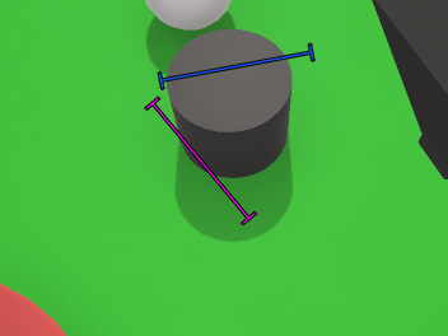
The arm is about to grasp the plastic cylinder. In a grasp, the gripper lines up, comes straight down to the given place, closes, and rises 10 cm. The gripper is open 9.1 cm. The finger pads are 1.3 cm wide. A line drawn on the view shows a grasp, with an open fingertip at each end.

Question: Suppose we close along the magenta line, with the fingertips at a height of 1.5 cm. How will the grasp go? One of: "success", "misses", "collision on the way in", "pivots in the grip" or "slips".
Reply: slips
